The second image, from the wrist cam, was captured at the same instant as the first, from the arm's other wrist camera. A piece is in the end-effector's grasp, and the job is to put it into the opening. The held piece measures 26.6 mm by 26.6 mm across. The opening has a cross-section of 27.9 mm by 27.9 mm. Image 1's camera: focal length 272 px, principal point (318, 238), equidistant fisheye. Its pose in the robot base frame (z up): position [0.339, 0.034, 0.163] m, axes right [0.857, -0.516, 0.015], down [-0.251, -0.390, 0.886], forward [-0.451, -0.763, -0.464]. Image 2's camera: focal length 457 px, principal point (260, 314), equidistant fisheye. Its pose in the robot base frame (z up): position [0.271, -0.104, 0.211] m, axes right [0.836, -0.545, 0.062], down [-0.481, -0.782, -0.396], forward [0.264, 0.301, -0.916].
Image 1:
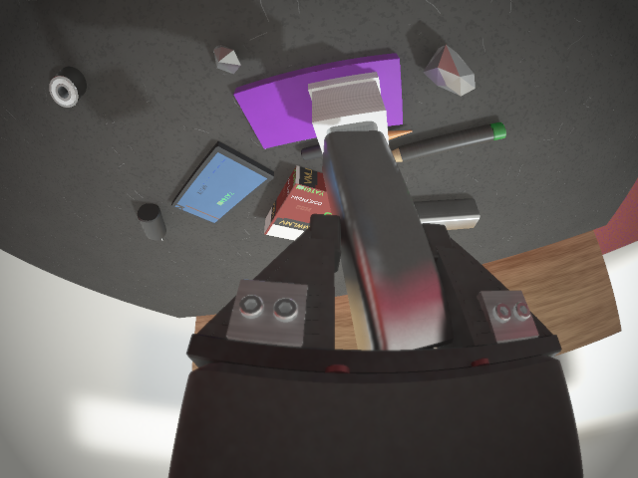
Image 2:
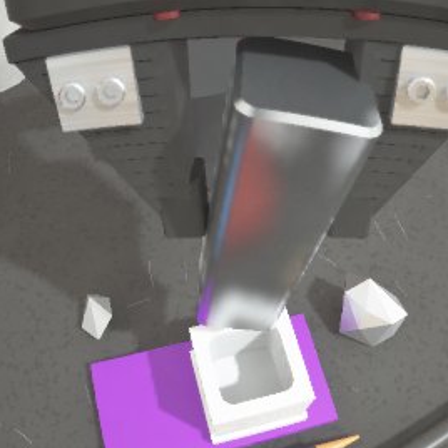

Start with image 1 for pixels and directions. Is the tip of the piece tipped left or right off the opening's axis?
Left
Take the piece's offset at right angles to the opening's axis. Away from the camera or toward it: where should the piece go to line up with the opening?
Away from it
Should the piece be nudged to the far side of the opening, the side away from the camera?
Yes
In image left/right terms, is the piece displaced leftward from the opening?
Yes
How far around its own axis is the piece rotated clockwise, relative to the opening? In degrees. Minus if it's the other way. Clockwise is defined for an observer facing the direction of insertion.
+16.2
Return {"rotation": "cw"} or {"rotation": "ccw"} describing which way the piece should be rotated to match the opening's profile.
{"rotation": "ccw"}
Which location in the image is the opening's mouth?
(354, 142)
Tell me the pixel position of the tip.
(351, 151)
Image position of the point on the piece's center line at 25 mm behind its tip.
(364, 194)
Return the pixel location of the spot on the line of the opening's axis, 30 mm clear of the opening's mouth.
(360, 183)
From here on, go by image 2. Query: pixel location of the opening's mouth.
(250, 362)
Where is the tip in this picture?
(236, 294)
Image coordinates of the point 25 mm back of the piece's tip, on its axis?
(249, 254)
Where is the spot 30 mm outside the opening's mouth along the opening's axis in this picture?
(254, 333)
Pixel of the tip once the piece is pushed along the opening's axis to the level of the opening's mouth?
(235, 322)
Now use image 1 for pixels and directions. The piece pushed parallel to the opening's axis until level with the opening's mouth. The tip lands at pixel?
(346, 119)
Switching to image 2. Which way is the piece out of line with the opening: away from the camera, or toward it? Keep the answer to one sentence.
It is out of line away from the camera.
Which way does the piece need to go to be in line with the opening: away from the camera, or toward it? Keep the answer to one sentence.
It needs to go toward the camera.
